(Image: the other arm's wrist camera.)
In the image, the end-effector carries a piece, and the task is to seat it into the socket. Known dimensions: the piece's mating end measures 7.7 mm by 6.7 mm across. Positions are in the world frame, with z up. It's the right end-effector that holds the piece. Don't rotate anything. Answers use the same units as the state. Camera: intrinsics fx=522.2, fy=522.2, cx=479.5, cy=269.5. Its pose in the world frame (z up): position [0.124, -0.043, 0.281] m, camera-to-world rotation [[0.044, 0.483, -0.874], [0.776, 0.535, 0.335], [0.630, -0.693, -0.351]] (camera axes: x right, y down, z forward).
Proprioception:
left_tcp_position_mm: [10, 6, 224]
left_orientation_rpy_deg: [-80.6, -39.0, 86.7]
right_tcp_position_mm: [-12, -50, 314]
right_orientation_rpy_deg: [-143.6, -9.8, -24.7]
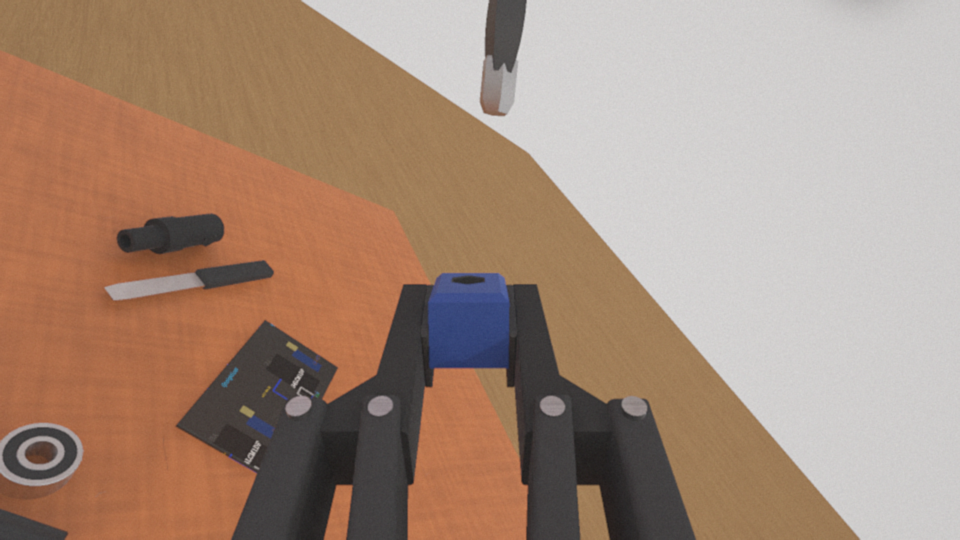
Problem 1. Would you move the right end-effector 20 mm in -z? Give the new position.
[-12, -50, 294]

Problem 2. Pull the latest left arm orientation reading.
[-80.6, -39.0, 86.7]

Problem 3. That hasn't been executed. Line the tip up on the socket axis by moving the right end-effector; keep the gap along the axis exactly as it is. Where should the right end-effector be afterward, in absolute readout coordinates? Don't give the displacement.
[-22, -53, 308]
